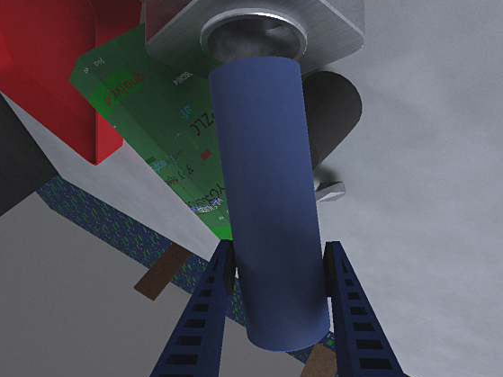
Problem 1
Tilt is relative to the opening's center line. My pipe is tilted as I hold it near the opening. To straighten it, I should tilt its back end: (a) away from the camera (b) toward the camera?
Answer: b

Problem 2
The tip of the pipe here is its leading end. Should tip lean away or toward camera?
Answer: away

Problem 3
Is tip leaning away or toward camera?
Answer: toward

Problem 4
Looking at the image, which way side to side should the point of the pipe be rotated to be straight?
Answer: Right

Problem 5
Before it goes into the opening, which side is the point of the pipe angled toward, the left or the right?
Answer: It's angled toward the left.
